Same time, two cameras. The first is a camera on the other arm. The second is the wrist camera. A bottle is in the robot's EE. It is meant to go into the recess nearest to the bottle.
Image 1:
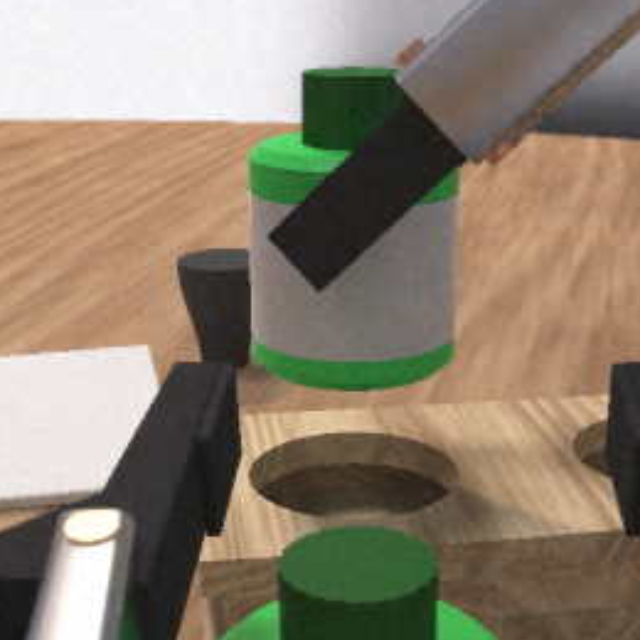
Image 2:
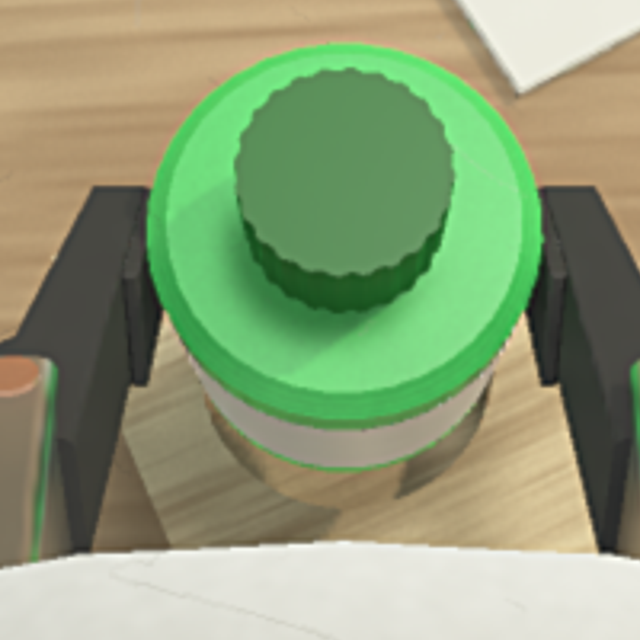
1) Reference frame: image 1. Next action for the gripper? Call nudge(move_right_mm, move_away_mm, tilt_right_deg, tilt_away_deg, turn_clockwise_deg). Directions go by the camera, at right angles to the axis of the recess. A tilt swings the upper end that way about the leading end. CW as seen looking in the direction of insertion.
nudge(0.1, 0.3, 0, 0, 0)
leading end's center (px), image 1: (353, 360)
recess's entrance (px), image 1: (353, 472)
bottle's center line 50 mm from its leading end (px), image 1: (355, 73)
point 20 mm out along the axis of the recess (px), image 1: (353, 368)
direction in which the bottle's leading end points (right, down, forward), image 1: [-0.02, 0.93, 0.36]
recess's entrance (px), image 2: (346, 361)
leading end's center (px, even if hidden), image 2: (344, 321)
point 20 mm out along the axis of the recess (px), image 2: (346, 324)
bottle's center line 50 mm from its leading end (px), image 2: (344, 170)
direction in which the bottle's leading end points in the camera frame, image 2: [0.00, 0.30, 0.95]
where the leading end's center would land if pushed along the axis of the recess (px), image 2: (344, 361)
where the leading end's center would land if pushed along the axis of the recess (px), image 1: (353, 472)
